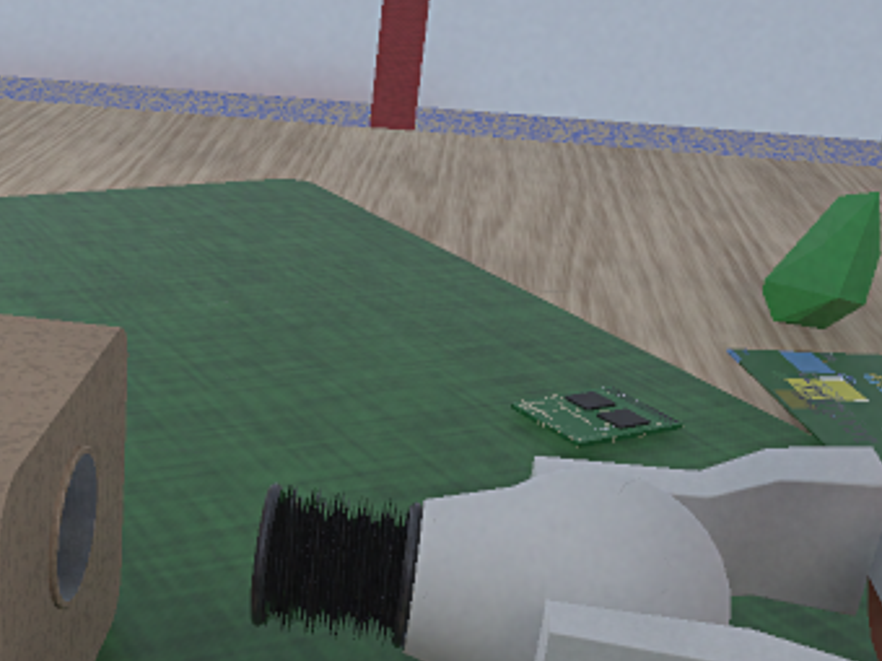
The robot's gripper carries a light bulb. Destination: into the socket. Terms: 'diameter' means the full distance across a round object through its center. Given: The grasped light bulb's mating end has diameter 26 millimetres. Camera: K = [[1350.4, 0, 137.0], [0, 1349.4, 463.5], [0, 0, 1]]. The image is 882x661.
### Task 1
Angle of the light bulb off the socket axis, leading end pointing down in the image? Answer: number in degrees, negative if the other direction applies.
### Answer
0

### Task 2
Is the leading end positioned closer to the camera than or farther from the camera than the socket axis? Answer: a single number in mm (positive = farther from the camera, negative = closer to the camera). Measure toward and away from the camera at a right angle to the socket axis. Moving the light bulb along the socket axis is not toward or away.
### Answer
+0.1

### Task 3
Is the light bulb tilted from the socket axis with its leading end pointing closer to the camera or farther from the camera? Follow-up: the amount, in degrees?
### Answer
0°

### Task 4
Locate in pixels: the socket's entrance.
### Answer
[78, 527]

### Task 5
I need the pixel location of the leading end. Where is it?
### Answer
[261, 553]

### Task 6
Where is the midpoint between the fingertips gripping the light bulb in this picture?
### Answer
[531, 587]

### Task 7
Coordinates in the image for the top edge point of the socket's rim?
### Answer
[88, 453]

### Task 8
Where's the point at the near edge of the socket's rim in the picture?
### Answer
[60, 524]

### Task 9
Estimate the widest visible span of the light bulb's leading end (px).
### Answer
136

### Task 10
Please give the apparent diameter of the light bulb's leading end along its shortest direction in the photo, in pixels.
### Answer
12

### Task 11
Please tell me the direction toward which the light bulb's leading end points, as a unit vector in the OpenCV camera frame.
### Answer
[-0.97, -0.13, 0.19]

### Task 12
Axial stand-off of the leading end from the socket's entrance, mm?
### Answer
32.8 mm

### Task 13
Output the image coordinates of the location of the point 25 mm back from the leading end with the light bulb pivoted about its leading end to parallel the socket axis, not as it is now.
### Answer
[407, 574]

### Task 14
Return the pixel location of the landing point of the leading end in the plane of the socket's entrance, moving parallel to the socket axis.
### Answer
[78, 528]
